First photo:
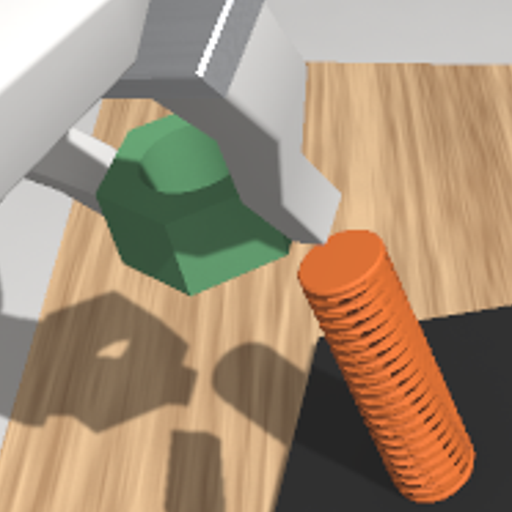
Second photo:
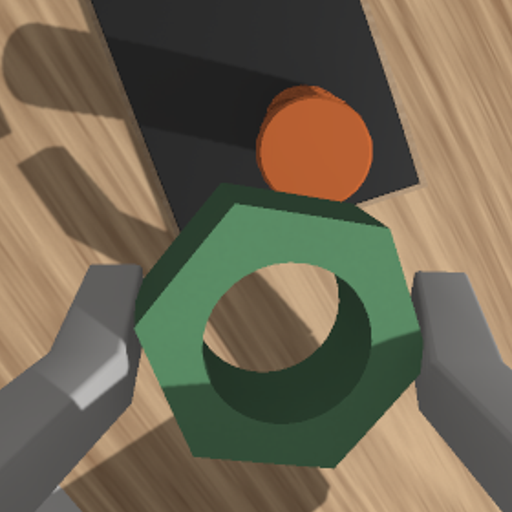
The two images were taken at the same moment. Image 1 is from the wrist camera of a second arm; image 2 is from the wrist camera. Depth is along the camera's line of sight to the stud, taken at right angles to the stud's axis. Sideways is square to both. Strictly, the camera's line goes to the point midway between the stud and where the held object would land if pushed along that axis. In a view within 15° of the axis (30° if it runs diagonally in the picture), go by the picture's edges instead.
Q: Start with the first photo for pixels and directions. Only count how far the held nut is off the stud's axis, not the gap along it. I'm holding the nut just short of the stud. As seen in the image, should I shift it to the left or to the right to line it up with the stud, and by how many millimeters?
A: To the right, 18.7 mm

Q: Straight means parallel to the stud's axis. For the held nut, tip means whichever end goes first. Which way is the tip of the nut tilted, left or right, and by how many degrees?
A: Left, 7 degrees

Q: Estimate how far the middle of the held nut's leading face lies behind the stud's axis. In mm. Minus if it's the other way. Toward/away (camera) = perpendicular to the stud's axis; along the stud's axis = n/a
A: -6.9

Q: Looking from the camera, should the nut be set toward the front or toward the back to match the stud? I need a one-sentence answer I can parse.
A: It should be set toward the back.

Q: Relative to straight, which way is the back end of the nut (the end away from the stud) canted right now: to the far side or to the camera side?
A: Camera side

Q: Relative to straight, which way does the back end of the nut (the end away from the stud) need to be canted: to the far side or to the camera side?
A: Far side
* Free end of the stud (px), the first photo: (339, 258)
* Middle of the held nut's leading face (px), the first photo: (217, 225)
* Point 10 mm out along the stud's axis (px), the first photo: (323, 221)
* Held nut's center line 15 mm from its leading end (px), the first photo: (197, 163)
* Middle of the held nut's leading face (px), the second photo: (267, 304)
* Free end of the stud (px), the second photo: (315, 152)
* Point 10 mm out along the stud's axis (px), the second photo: (317, 159)
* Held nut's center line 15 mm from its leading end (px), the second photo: (285, 340)
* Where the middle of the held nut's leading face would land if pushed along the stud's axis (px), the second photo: (270, 259)
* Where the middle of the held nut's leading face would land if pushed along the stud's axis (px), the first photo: (265, 320)
